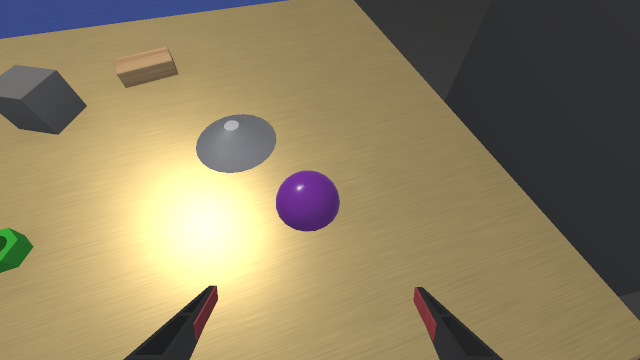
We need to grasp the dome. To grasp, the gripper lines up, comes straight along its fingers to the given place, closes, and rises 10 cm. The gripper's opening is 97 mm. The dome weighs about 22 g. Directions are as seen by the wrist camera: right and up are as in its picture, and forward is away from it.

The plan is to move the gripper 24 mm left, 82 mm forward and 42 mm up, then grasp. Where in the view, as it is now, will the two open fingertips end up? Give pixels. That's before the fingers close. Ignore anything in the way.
(225, 196) and (348, 198)

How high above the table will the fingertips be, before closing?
8 mm

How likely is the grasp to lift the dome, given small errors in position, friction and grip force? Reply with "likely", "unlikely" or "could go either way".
likely

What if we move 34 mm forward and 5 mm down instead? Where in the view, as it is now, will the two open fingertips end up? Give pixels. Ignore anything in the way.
(238, 278) and (395, 279)
